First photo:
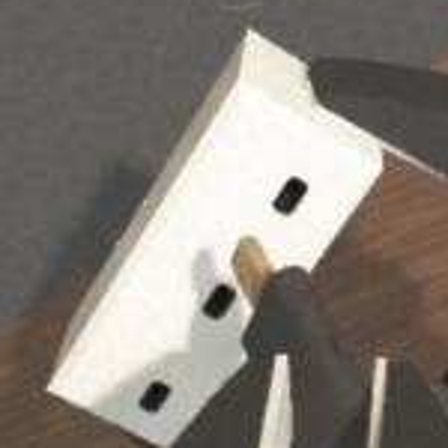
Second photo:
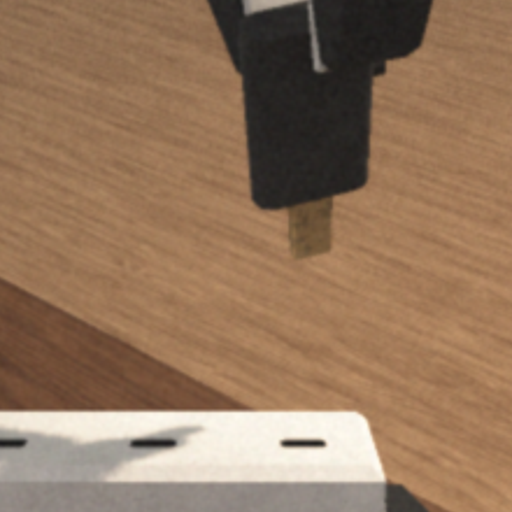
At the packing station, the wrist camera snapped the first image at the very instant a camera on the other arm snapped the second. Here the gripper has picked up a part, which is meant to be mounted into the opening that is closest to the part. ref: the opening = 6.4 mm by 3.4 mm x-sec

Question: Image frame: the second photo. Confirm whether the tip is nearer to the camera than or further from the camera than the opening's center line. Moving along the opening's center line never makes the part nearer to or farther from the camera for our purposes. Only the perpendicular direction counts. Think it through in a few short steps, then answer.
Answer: The second photo: tip at (310, 249), opening at (303, 443)
The first photo: tip at (242, 250), opening at (290, 196)
Let g be the gap along the axis, d the offset away from the second photo's camera, and s the offset to the right in the second photo
s ≈ 0.2 mm
In the second photo it looks 27.8 mm out along the axis: 0.93 g + 0.36 d = 27.8
In the first photo it looks -5.9 mm across the axis (right is positive): -0.86 d + 0.51 s = -5.9
Solving: g = 27.2 mm, d = 7.0 mm
Answer: Further
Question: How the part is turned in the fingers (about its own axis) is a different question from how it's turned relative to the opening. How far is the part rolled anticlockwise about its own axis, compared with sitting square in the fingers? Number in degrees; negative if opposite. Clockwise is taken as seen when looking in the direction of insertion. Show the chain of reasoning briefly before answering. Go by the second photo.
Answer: Across its tip, its midline runs from (291, 254) to (330, 245)
Square in the fingers, that would run from (295, 260) to (325, 239)
So it's rolled about 26° clockwise
Answer: -26
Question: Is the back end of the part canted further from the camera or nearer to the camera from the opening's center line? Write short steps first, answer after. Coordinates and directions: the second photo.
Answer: If it were straight, the part would be seen about 80° from end-on
It's seen about 48° from end-on
Its back end leans 80 - 48 = 32° nearer to the camera, so its tip points further from the camera
Answer: Nearer
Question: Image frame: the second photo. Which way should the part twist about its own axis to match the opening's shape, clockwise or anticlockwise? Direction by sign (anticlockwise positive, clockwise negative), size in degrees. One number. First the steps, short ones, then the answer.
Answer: Across its tip, its midline runs from (291, 254) to (330, 245)
Matched to the opening, that would run from (290, 251) to (331, 248)
So it's rolled about 14° anticlockwise
Answer: -14
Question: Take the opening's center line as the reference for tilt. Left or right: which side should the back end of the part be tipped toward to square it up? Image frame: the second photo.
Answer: Right
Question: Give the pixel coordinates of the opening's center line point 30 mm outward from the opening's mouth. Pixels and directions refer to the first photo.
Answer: (283, 288)
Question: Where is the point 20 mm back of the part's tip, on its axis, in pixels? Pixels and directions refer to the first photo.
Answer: (299, 358)
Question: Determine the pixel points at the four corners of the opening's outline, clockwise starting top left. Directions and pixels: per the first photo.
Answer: (291, 175), (310, 186), (288, 217), (270, 206)
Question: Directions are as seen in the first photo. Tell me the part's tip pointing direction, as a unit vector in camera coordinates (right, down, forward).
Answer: [-0.43, -0.77, 0.47]
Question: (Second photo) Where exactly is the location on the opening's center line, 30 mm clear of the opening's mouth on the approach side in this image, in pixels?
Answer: (309, 237)
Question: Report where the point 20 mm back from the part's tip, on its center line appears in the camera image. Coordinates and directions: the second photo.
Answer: (308, 127)
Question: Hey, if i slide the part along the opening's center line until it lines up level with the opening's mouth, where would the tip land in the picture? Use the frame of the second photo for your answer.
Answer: (305, 427)
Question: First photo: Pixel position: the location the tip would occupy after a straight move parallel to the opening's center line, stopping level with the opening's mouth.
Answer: (254, 170)
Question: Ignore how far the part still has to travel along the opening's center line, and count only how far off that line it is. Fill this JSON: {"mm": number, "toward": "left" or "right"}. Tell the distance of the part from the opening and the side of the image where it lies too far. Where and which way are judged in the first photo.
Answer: {"mm": 6.0, "toward": "left"}
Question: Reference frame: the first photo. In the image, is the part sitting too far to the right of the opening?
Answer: No
